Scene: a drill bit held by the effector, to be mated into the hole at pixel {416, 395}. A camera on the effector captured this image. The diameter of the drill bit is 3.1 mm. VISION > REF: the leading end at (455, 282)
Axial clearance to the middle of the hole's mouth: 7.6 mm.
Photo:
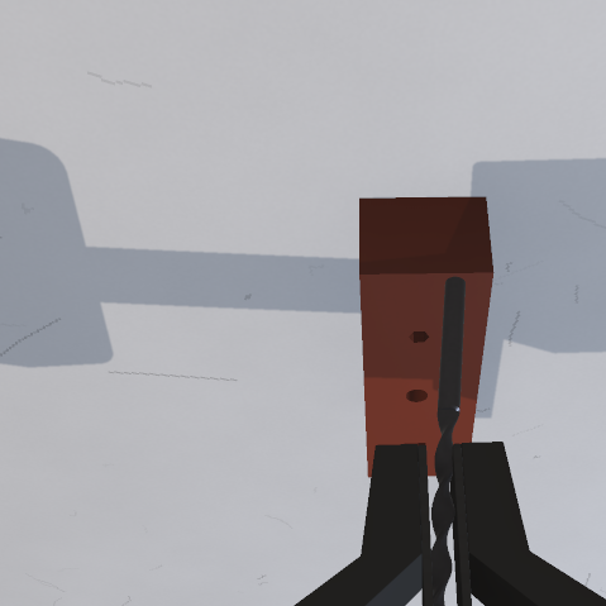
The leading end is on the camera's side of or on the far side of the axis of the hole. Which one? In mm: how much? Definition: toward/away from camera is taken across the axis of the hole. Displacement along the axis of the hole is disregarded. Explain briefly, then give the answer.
Leading end at (455, 282), hole at (416, 395)
Gap along the axis ≈ 7.6 mm
Pushed straight in, it lands at (452, 244)
Its miss has a component of 147.0 px towards the camera
Scale that way ≈ 3.64 px/mm
Offset = 147.0 / 3.64 = 40.4 mm
Answer: 40.4 mm to the camera's side
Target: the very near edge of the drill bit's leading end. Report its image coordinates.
(455, 275)
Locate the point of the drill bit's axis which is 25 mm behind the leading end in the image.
(448, 421)
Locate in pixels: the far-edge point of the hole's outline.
(417, 402)
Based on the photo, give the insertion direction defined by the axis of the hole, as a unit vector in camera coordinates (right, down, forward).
[-0.02, -0.85, 0.52]
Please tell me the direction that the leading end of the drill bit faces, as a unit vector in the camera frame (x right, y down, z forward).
[0.07, -0.86, 0.51]
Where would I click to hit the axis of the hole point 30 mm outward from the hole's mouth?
(422, 537)
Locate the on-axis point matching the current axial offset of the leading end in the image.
(418, 429)
